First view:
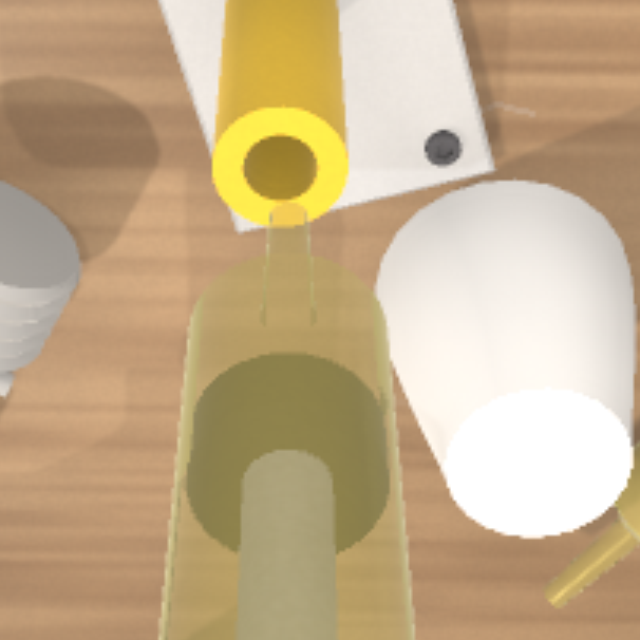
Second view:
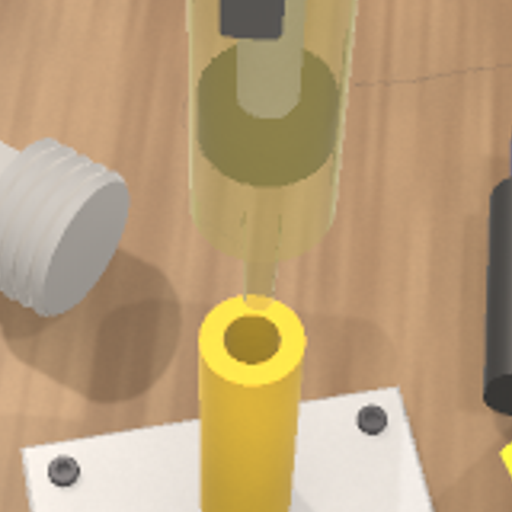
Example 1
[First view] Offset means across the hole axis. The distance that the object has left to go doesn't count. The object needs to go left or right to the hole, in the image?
Left
